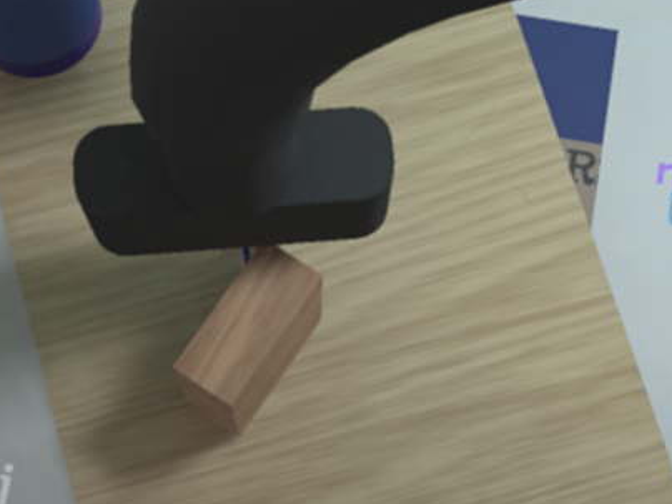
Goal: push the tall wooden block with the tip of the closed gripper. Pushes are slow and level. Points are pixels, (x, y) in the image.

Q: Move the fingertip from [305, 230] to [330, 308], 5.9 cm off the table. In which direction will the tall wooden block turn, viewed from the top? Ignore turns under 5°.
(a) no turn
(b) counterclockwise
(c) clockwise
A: c
